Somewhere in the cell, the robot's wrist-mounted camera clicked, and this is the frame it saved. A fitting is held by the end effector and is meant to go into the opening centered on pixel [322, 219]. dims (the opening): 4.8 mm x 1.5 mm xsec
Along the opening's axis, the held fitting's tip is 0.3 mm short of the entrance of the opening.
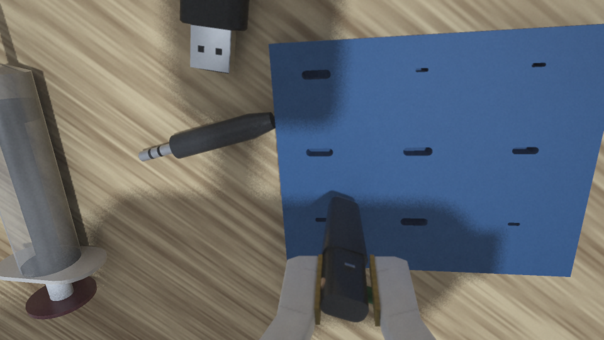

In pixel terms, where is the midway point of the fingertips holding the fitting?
[346, 261]

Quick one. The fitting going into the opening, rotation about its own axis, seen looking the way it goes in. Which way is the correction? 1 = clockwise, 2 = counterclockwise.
2

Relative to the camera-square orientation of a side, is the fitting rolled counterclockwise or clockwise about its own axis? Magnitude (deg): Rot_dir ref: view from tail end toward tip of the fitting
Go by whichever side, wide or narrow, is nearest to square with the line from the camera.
21 degrees clockwise

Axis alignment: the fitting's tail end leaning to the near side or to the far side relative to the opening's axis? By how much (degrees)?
6 degrees to the far side

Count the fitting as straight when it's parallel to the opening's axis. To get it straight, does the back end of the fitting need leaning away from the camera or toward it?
Toward the camera

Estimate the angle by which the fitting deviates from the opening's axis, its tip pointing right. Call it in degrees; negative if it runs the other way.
-4

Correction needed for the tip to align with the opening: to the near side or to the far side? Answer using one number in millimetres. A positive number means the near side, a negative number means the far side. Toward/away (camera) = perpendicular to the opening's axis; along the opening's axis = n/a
-8.9

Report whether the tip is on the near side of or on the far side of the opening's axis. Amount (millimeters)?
8.9 mm to the near side

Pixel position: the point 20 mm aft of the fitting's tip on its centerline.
[343, 238]

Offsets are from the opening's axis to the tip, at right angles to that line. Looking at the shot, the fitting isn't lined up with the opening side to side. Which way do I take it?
Left

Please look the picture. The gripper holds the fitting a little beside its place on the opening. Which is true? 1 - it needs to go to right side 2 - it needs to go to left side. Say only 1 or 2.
2

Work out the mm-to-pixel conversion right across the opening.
3.1

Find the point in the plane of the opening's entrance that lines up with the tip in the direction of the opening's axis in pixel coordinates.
[343, 198]

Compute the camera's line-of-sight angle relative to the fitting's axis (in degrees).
31

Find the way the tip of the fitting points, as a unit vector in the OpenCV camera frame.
[0.09, -0.45, 0.89]

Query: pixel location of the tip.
[343, 198]

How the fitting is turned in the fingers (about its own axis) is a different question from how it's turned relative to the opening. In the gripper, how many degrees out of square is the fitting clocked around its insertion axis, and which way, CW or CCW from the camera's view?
21° CW

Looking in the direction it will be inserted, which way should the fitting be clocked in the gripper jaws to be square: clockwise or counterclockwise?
Counterclockwise
